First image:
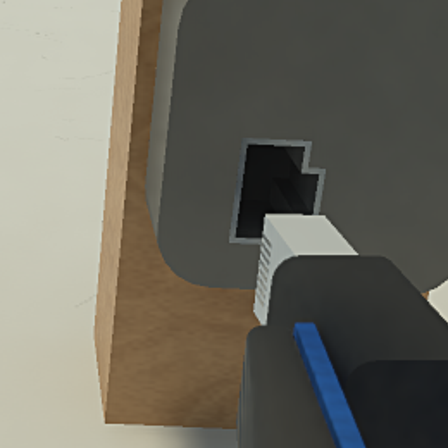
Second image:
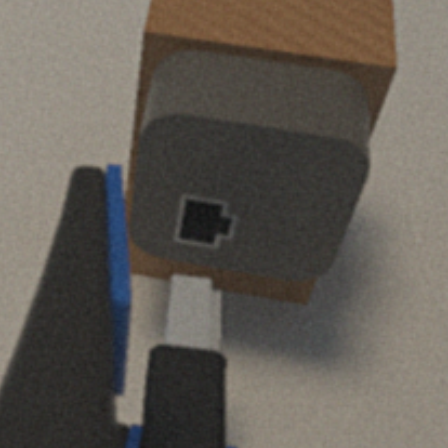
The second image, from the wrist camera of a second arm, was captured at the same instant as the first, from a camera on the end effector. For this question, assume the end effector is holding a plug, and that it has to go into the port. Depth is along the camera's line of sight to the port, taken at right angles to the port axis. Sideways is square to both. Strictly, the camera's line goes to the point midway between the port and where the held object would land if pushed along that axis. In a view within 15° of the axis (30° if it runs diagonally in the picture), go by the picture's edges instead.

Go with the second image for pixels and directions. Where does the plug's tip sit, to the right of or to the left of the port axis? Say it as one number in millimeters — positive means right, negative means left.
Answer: 0
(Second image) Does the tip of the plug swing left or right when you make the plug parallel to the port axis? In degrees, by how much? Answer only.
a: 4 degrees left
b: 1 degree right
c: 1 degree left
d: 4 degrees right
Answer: d
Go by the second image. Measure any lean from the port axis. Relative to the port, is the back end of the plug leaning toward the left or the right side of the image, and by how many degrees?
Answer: Toward the right side, 4 degrees
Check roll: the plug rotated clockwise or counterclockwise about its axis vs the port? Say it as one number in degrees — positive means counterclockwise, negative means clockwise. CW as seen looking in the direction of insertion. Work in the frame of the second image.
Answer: 1
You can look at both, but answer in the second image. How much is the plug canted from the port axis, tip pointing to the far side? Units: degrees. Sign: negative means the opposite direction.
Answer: 0
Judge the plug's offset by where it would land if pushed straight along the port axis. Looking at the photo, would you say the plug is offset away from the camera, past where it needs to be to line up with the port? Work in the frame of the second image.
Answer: Yes
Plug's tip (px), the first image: (287, 263)
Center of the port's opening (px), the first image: (269, 192)
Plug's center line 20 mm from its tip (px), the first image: (341, 339)
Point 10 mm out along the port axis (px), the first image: (285, 220)
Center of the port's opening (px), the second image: (200, 222)
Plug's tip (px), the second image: (188, 295)
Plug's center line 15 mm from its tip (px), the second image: (184, 367)
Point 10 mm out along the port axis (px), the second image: (194, 263)
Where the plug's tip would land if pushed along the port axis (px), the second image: (196, 233)
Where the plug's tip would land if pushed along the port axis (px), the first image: (264, 218)
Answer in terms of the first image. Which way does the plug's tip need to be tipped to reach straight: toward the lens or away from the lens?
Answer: Away from the lens, by 2°.
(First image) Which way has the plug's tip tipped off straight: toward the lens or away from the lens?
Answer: Toward the lens, by 2°.
